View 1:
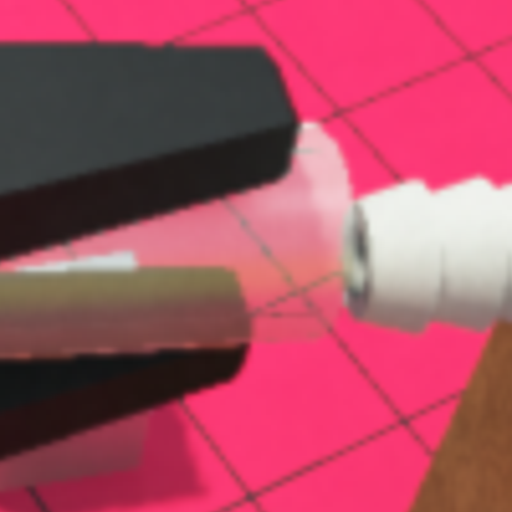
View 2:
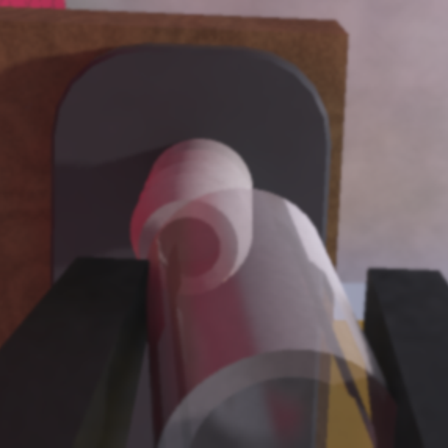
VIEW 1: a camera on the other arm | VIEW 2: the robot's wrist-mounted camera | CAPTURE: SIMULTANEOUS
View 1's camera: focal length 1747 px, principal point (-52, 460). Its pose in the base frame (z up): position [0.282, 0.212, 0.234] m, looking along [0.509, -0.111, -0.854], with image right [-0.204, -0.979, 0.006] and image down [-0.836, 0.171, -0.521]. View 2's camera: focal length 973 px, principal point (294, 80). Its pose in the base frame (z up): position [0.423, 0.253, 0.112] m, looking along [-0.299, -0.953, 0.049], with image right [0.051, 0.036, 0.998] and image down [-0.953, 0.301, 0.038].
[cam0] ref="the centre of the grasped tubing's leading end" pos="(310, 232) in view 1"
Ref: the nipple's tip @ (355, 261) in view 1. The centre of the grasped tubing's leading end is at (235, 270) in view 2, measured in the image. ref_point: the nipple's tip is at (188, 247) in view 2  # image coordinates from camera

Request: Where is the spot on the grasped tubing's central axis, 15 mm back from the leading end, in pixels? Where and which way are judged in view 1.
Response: (150, 239)
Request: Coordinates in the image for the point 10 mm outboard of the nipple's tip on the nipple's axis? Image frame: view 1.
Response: (247, 265)
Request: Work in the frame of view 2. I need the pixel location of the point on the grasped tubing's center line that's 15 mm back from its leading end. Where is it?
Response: (253, 345)
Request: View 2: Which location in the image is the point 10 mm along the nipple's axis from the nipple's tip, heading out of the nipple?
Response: (181, 280)
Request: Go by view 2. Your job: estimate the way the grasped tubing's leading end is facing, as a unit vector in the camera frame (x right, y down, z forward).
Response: [-0.17, -0.27, 0.95]
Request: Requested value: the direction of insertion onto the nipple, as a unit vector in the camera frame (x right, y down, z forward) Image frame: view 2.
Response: [-0.04, -0.16, 0.99]
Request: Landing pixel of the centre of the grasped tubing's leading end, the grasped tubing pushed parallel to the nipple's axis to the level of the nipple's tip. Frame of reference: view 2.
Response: (236, 254)
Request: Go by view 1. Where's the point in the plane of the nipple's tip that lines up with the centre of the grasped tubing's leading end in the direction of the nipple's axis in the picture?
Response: (368, 229)
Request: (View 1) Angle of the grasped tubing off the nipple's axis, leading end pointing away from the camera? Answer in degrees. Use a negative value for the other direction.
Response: 10
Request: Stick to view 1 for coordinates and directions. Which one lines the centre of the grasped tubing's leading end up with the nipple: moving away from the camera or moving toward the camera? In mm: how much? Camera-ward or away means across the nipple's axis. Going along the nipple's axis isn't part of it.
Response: 5 mm away
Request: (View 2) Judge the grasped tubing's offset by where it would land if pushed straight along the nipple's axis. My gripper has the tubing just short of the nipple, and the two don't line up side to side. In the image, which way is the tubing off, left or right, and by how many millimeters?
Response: Right, 5 mm
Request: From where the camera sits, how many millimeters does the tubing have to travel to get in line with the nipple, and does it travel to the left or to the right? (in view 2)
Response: 5 mm, to the left
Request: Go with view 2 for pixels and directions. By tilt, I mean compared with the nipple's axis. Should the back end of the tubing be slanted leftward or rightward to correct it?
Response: It should be slanted leftward.
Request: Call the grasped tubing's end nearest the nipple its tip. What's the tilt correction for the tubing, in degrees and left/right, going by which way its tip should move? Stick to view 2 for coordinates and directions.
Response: 8° right
